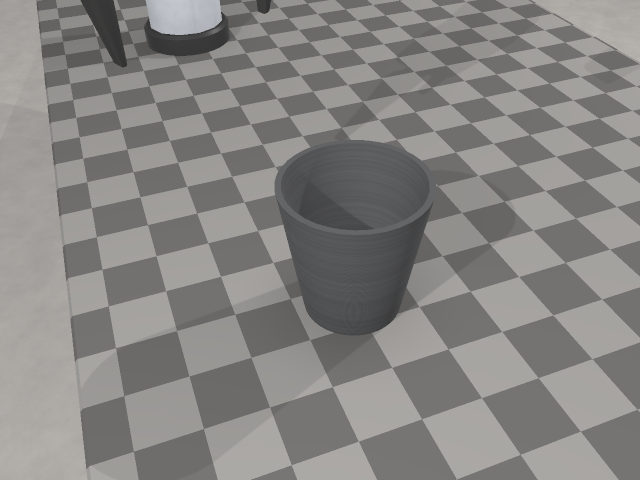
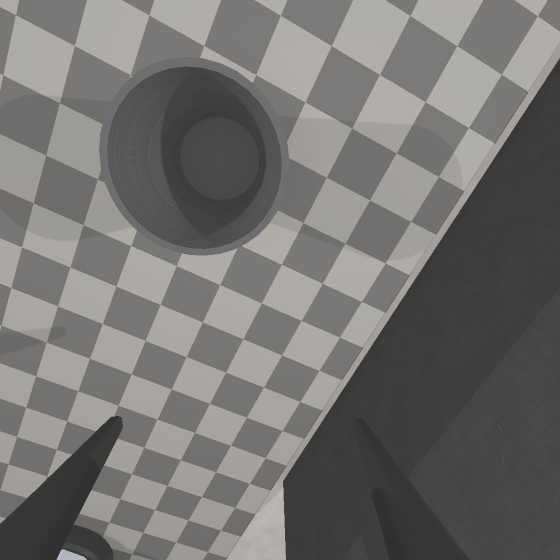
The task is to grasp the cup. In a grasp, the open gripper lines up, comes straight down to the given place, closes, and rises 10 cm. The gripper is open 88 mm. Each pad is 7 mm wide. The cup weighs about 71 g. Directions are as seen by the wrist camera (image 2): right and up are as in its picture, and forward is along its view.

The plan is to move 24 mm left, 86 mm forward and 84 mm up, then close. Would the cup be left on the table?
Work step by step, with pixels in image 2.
Open fingertips: [144, 231] and [286, 235]
Their height above the table: 39 mm
Way in: clear.
The fingers overlap it by 48 mm from their tips.
They meet a corner or a slope.
That's too steep for friction to hold.
Answer: Yes
